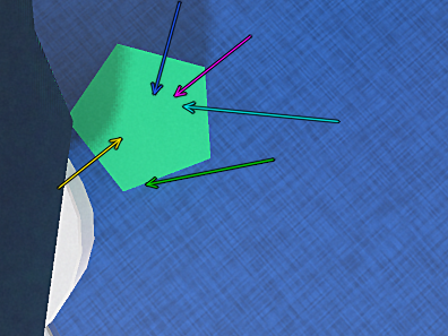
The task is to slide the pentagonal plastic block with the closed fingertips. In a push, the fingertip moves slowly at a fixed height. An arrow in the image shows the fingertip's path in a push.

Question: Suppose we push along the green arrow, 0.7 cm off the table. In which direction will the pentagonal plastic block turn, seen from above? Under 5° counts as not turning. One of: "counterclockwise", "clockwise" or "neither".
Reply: clockwise
